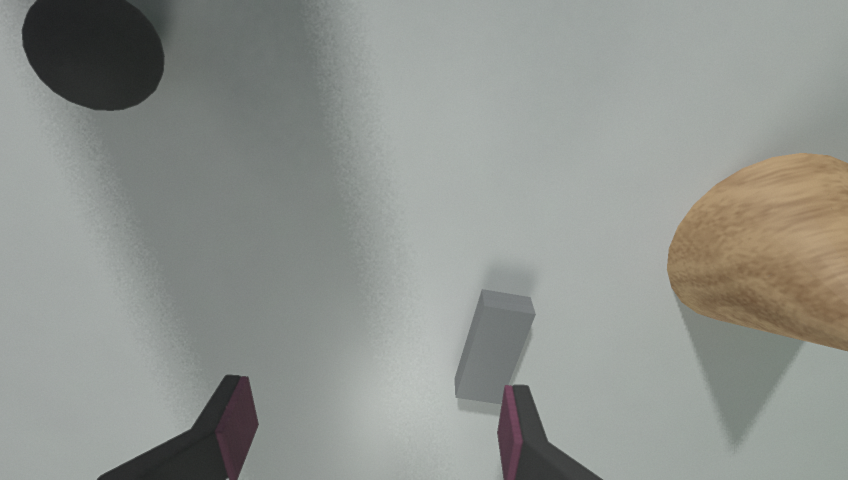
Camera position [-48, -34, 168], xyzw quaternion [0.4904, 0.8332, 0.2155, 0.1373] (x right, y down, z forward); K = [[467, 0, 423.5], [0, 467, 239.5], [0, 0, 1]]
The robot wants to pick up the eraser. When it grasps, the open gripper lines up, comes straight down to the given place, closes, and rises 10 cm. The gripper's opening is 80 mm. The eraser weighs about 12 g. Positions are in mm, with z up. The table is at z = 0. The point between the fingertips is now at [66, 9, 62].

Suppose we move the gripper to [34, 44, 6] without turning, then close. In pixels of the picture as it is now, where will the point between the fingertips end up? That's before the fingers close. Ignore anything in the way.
[501, 278]

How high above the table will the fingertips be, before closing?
6 mm

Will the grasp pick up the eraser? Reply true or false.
false

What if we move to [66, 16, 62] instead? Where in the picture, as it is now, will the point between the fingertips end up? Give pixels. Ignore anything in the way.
[394, 411]

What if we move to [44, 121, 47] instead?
[668, 438]
